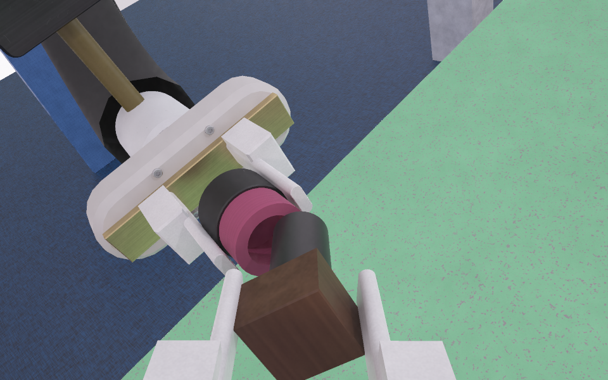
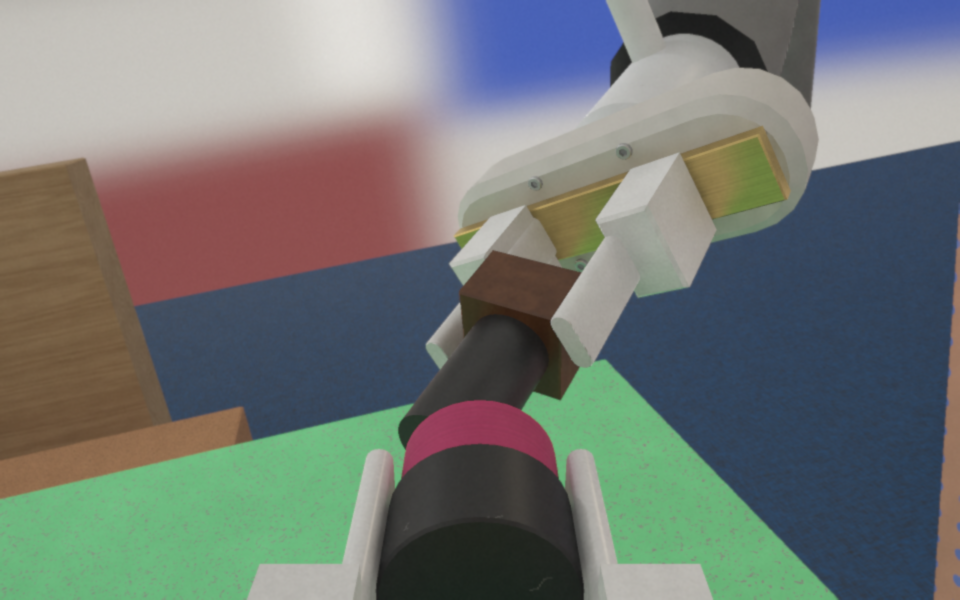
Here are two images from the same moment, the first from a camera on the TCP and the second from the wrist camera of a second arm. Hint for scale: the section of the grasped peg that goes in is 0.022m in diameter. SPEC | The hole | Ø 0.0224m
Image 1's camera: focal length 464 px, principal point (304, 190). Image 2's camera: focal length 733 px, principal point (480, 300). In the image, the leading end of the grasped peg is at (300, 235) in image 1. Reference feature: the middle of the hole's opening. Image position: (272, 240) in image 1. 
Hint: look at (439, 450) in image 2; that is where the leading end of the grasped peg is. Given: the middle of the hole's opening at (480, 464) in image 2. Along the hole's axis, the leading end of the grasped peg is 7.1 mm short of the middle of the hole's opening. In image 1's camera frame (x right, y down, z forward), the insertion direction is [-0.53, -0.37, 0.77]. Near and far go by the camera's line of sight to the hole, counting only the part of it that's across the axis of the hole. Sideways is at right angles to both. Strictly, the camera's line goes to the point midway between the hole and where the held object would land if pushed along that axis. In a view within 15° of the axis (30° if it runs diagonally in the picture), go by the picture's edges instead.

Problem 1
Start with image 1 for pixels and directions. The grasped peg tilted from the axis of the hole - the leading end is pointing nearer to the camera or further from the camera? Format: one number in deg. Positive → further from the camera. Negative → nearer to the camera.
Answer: 20
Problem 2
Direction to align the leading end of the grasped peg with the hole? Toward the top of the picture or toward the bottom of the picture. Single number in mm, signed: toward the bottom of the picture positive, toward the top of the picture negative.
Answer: 8.9
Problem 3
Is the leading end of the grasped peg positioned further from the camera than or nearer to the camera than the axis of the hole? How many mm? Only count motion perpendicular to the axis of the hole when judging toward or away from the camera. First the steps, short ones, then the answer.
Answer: Image 1: leading end at (300, 235), hole at (272, 240)
Image 2: leading end at (439, 450), hole at (480, 464)
Let g be the gap along the axis, d the offset away from image 1's camera, and s the offset downward in image 1
s ≈ -8.9 mm
In image 1 it looks 6.6 mm out along the axis: 0.66 g + 0.75 d + 0.03 s = 6.6
In image 2 it looks 3.1 mm out along the axis: 0.61 g - 0.78 d - 0.11 s = 3.1
Solving: g = 7.1 mm, d = 2.9 mm
Answer: 2.9 mm further
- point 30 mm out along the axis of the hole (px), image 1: (313, 278)
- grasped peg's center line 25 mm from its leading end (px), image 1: (300, 274)
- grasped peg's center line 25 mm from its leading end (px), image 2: (489, 377)
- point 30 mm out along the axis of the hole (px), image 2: (480, 390)
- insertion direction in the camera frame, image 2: [0.00, 0.43, -0.91]
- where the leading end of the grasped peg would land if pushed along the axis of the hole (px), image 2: (437, 470)
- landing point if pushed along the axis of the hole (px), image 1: (291, 227)
